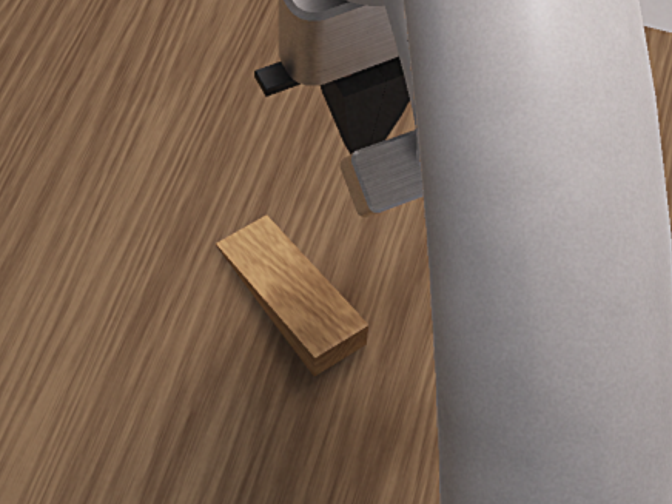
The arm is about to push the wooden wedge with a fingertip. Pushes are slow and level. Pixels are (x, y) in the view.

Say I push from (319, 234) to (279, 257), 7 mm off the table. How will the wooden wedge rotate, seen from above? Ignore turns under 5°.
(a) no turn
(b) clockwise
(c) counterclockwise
c
